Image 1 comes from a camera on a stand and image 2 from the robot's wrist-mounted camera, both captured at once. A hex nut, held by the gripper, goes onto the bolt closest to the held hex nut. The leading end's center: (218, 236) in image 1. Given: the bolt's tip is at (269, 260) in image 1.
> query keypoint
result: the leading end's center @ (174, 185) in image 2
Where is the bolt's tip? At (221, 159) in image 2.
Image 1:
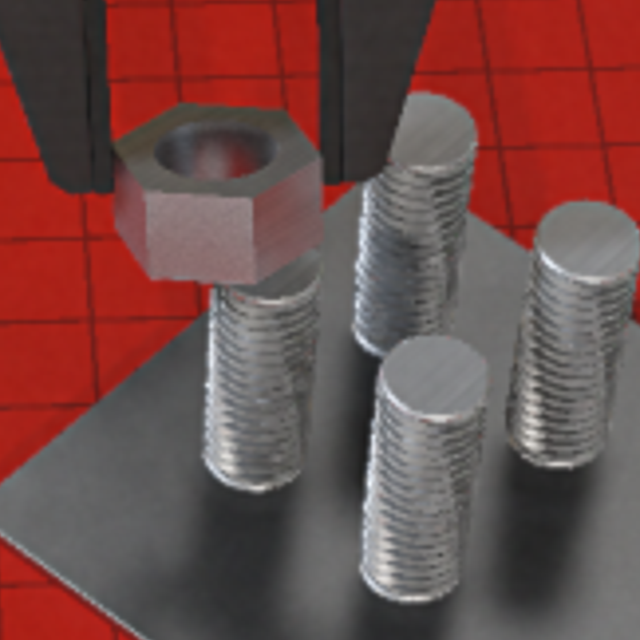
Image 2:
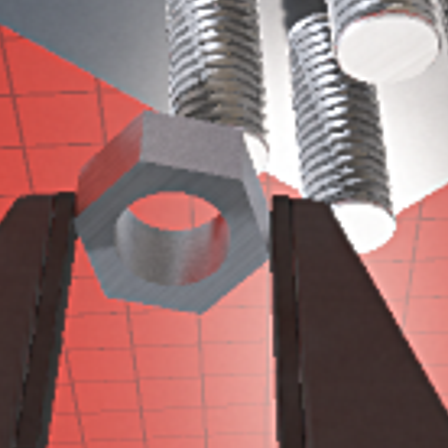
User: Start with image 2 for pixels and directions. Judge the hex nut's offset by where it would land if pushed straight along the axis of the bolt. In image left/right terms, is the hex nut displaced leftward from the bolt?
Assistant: Yes
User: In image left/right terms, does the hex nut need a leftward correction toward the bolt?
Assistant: No
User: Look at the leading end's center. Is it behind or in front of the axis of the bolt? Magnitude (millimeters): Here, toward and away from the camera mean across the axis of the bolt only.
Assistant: In front, 0.3 mm
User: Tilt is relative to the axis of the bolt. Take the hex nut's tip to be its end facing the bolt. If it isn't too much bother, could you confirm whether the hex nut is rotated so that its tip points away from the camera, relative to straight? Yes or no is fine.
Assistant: Yes
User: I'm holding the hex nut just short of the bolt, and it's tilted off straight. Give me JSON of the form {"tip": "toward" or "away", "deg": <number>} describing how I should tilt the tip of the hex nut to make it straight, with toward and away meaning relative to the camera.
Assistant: {"tip": "toward", "deg": 19}
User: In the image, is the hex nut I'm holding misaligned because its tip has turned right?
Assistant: Yes
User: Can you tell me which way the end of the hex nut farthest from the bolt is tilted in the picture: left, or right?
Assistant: Left
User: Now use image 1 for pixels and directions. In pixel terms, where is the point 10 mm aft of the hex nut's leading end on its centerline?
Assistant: (215, 151)
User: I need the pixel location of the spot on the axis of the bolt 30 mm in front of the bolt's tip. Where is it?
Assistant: (285, 58)
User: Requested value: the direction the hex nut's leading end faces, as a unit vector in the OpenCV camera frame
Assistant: [0.02, 0.79, 0.61]
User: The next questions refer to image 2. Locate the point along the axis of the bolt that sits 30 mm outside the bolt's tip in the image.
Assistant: (234, 391)
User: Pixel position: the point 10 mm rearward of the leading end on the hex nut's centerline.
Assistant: (172, 239)
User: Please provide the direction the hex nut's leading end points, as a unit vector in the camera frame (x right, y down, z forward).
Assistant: [0.01, -0.52, 0.85]
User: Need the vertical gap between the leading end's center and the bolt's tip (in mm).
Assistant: 3.6 mm
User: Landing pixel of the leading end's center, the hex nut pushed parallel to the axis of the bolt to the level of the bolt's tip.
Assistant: (174, 160)
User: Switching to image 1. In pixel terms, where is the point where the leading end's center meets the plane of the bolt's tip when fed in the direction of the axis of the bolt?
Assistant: (216, 259)
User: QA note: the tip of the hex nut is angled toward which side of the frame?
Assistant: Right
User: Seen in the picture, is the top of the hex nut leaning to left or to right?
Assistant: left
